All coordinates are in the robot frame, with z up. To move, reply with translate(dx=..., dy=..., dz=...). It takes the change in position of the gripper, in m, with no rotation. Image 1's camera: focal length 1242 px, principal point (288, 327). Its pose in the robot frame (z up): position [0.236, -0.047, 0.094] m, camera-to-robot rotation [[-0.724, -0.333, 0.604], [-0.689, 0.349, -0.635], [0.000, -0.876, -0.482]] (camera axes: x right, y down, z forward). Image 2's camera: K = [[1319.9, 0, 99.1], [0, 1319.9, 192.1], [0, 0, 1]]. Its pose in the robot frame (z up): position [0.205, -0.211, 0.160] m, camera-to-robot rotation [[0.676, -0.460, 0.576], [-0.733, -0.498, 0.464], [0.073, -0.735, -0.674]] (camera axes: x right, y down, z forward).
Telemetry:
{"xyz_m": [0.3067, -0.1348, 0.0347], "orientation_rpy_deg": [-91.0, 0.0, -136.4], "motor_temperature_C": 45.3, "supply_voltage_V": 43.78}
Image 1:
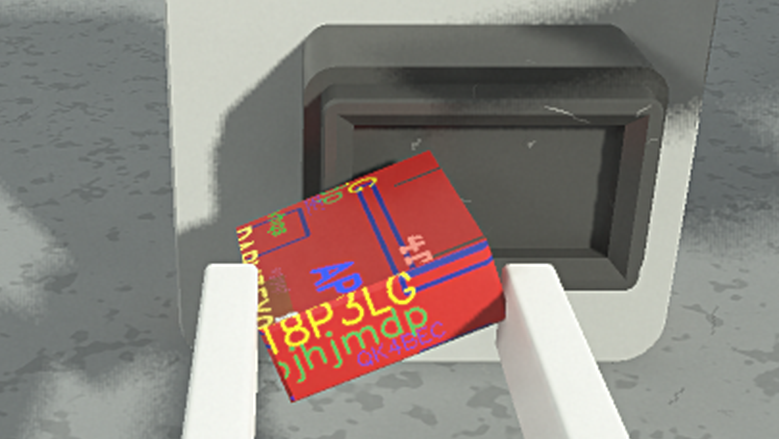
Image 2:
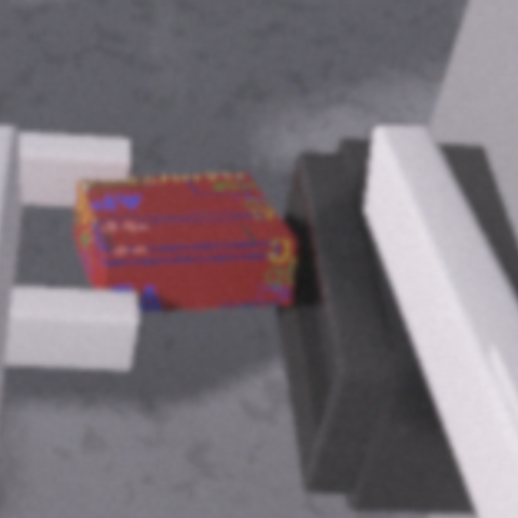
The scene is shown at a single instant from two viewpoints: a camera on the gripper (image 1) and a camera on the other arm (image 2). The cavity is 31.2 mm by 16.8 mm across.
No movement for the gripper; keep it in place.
translate(dx=0.0000, dy=0.0000, dz=0.0000)
